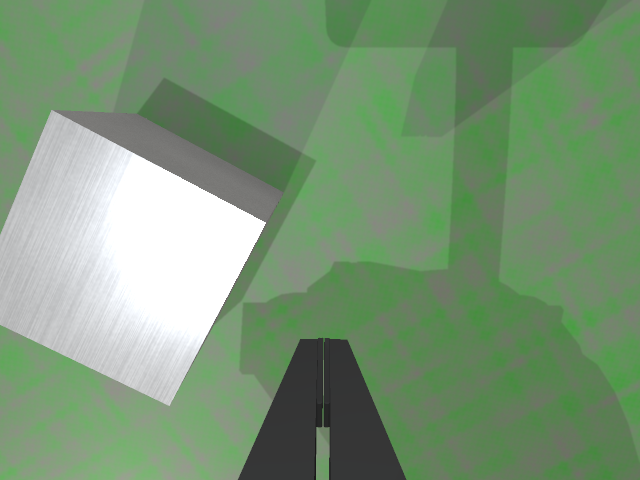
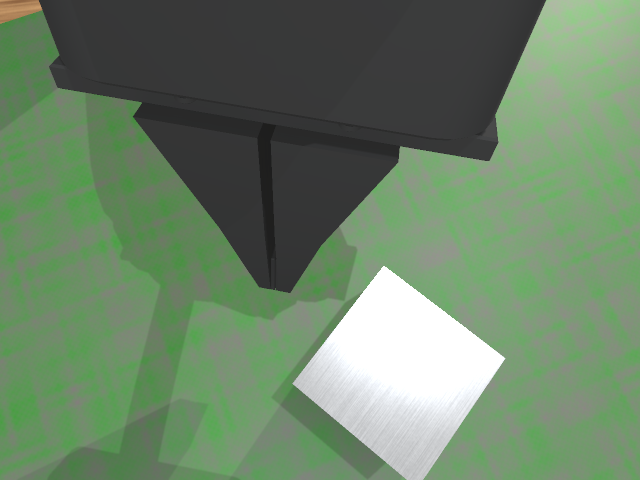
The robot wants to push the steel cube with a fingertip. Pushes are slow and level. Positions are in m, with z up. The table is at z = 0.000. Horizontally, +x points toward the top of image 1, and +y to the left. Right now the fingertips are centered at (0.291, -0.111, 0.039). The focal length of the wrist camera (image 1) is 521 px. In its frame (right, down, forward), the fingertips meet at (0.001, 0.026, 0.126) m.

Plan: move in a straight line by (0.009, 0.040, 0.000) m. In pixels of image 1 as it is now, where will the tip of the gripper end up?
(155, 312)

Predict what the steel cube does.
It slides, and turns clockwise by about 20° (seen from above).

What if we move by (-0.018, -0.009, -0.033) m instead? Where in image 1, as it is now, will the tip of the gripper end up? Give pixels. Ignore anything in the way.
(352, 358)

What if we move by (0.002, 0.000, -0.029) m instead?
(324, 301)

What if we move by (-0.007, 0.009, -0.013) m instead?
(290, 352)
